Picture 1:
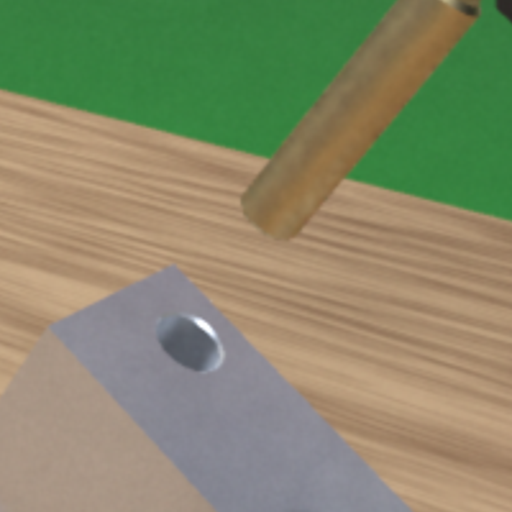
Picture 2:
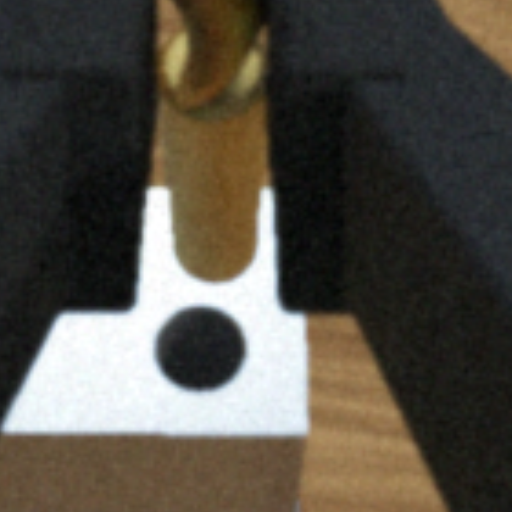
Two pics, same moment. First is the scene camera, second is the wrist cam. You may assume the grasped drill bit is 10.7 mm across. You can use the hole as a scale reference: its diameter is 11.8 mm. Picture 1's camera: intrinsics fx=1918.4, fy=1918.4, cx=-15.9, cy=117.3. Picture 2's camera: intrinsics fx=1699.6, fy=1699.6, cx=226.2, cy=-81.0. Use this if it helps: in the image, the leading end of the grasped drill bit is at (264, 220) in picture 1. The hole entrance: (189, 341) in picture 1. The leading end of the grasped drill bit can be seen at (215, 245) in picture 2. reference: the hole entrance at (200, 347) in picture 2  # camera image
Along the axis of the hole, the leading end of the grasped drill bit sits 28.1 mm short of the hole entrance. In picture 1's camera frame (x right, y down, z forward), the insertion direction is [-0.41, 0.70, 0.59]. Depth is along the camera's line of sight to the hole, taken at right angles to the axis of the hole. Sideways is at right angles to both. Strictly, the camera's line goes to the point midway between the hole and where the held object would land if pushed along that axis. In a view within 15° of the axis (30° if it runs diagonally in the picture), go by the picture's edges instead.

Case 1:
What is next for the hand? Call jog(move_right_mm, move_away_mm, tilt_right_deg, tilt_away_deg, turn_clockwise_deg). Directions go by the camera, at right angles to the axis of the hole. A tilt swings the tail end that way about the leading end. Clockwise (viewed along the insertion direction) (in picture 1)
jog(1.8, -0.5, -3, -8, 0)
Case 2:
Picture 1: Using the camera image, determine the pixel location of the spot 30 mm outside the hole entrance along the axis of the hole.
(279, 220)
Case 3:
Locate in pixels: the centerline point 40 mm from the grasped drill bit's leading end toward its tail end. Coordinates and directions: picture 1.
(418, 31)
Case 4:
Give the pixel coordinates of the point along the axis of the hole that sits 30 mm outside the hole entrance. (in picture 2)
(199, 237)
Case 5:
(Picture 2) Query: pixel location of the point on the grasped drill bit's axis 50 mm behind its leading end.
(212, 59)
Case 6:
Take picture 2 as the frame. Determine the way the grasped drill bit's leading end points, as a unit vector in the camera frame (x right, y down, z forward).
[0.00, 0.51, 0.86]
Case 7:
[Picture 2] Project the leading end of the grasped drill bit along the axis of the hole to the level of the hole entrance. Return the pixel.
(214, 347)
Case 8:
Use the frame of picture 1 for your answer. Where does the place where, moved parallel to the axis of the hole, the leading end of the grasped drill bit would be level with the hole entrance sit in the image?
(181, 333)
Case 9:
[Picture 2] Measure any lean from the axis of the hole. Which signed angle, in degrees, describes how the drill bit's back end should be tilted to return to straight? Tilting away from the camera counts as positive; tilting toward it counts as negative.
+8.0°
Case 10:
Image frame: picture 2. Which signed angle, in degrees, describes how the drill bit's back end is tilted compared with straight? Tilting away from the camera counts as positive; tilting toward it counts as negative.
-8.0°
